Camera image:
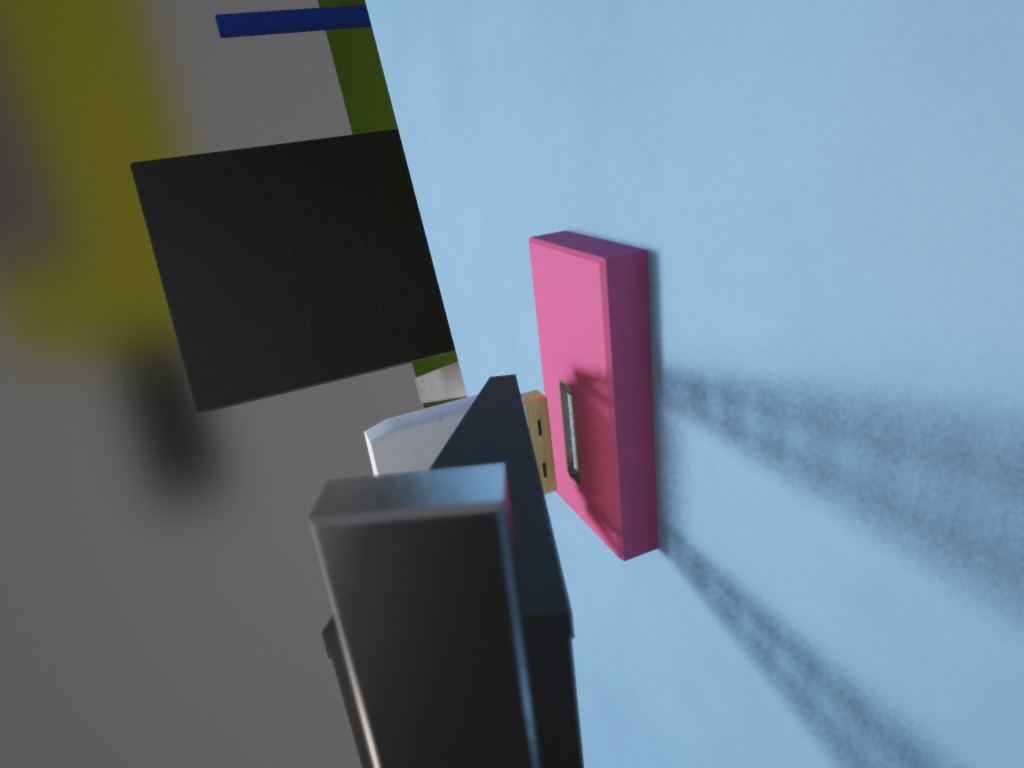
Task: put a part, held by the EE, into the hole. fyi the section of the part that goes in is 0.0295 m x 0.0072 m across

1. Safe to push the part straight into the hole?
Yes. It's lined up and straight, so guide it straight in.
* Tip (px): (547, 440)
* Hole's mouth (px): (570, 433)
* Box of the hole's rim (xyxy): [559, 380, 580, 486]
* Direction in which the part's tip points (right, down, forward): [0.92, -0.25, 0.31]
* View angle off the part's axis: 70°
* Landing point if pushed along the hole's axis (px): (570, 433)
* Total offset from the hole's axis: 0 mm
